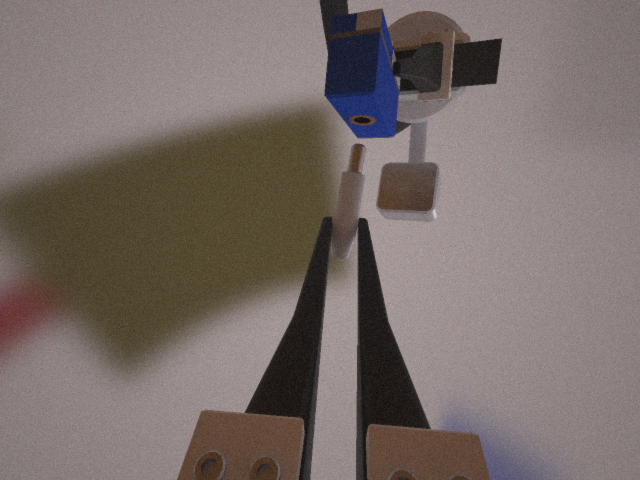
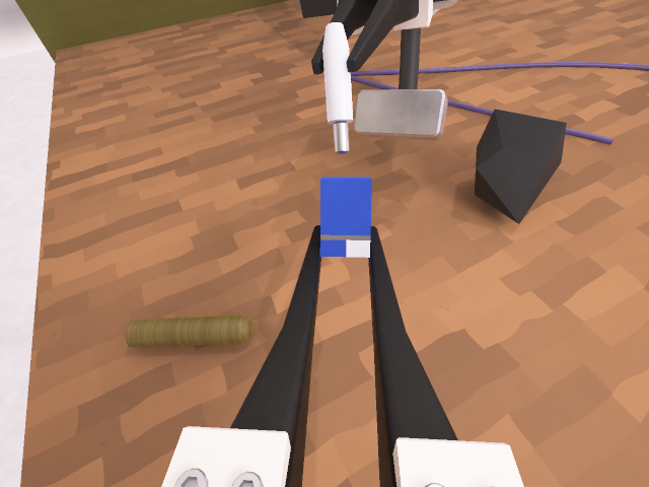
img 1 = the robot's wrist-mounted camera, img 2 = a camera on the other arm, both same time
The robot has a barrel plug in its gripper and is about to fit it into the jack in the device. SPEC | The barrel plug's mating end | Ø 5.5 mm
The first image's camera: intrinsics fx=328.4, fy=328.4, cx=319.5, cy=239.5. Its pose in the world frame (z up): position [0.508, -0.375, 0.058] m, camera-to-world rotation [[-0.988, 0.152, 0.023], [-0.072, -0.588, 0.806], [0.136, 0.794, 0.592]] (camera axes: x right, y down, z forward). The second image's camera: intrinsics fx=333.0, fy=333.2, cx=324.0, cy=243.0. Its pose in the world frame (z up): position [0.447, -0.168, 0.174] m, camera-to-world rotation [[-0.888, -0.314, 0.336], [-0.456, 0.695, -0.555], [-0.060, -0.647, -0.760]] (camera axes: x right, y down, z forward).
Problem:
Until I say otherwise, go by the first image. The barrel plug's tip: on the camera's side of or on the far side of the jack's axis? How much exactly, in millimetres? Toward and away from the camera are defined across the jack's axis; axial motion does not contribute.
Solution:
3 mm to the far side
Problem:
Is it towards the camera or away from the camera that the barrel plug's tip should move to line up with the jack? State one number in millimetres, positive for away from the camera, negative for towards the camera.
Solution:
-3
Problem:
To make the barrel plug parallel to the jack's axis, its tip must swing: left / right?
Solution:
Left
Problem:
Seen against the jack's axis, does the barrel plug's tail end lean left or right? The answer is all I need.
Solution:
Left
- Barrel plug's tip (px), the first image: (359,145)
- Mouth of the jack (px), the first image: (362,120)
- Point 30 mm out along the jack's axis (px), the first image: (354,203)
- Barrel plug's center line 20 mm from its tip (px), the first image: (349,199)
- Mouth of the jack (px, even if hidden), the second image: (344,177)
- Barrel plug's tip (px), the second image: (342,154)
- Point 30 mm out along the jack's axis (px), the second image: (346,90)
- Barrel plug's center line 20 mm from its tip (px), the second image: (338,94)
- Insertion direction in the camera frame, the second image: [-0.01, 0.98, 0.18]
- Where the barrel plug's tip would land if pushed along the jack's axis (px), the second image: (341,177)
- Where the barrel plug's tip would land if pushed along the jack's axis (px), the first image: (361,122)
